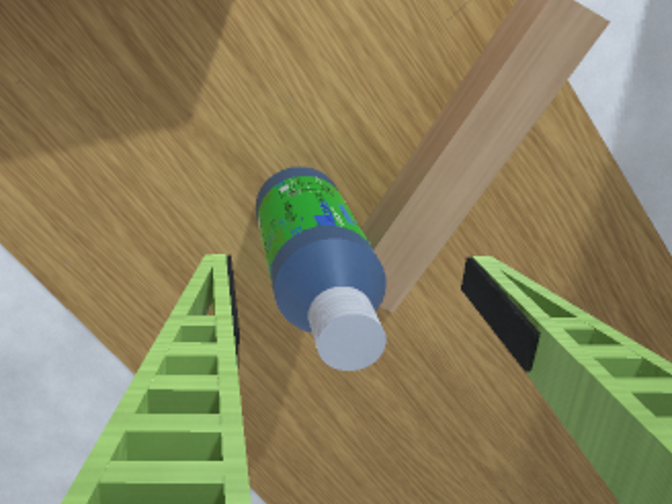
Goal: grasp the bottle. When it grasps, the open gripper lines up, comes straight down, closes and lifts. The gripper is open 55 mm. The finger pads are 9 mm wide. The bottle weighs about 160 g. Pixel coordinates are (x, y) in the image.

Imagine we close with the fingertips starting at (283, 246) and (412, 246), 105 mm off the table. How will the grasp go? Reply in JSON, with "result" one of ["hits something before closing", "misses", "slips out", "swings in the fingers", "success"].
{"result": "misses"}
